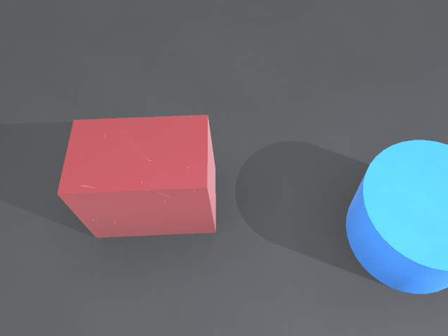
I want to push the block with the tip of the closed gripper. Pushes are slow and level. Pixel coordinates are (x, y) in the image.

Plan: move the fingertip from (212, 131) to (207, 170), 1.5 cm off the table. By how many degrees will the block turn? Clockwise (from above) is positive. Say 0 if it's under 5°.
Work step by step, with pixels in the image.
In the image, it goes mostly down.
The center of mass is at (149, 179). Projected to the push's height, it's at (153, 189).
The push's line passes right of the center of mass.
Pushing down, right of the center of mass, turns it clockwise.
Answer: 21
